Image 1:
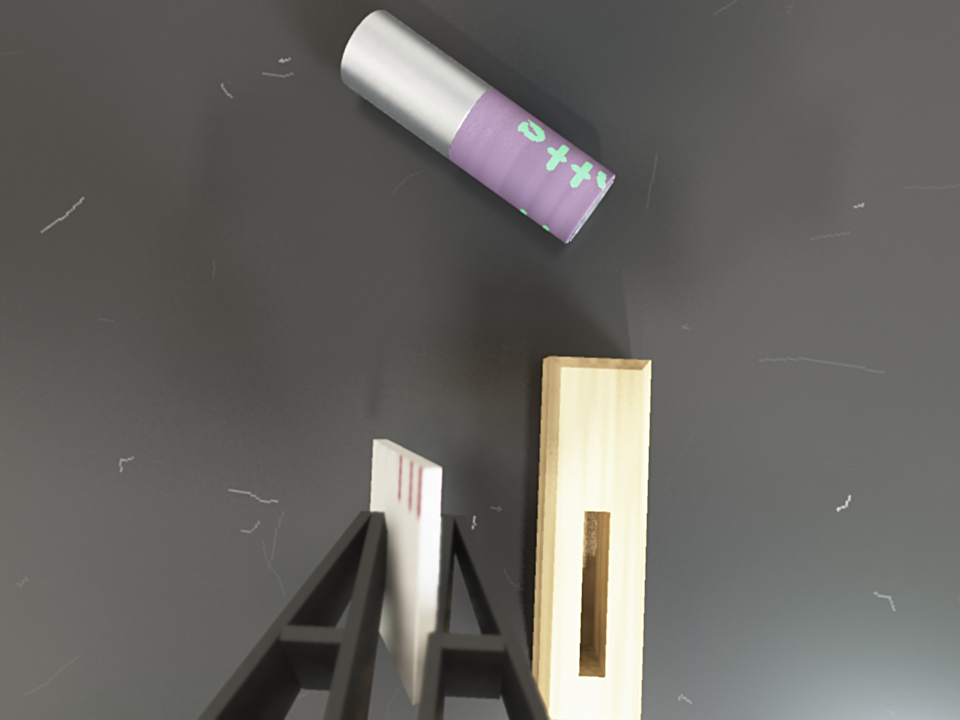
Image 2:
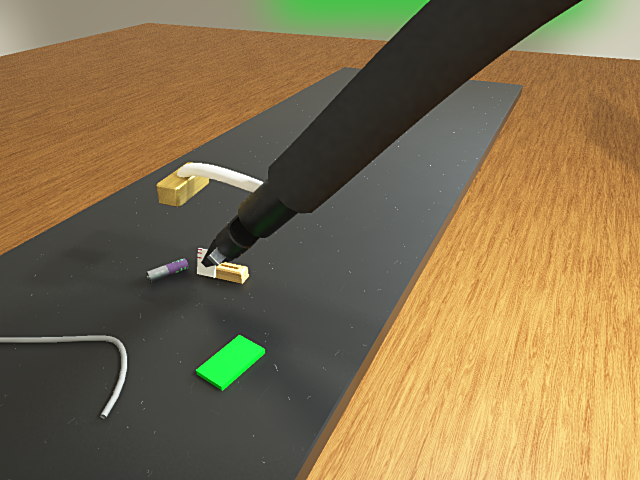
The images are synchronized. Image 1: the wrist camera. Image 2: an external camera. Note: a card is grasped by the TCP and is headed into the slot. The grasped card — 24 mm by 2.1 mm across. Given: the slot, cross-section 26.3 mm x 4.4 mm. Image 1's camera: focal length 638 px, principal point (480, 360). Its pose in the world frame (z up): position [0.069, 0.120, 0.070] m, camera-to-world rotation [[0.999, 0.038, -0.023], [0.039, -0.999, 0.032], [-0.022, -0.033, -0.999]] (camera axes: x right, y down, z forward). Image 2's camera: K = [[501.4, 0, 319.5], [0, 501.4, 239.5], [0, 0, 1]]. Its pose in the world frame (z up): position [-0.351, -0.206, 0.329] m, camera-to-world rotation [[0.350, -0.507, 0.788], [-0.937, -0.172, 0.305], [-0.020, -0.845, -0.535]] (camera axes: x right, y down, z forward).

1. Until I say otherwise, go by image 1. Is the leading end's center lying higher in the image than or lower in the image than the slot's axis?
higher
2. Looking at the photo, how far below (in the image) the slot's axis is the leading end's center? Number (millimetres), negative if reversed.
-13.1
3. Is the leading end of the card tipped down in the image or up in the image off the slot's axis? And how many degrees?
up, 0.3°
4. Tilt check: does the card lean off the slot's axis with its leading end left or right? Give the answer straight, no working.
left
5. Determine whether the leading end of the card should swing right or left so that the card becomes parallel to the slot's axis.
right
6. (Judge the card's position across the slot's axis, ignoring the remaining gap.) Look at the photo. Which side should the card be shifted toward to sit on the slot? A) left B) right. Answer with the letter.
B
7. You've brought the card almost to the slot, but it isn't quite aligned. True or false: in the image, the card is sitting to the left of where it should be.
True
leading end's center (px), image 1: (376, 519)
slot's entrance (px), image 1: (594, 593)
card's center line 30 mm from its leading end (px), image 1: (423, 579)
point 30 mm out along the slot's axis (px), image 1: (636, 682)
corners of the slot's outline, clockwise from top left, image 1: (583, 510), (610, 511), (605, 678), (578, 676)
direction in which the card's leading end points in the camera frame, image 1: [-0.32, 0.03, 0.95]
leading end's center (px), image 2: (206, 275)
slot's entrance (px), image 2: (229, 266)
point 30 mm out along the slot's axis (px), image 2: (226, 246)
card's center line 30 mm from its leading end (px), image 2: (207, 251)
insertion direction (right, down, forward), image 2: [0.02, 0.84, 0.54]
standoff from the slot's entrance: 7.1 mm
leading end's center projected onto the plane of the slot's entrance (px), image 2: (206, 280)
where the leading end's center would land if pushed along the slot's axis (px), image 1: (384, 510)
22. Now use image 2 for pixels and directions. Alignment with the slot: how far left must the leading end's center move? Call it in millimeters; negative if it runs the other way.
-29.3
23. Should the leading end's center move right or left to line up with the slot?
right
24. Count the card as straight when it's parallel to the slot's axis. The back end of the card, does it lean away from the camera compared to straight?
Yes
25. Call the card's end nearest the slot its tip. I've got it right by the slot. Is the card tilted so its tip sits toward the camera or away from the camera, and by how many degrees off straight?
Tip toward the camera, 16.6°
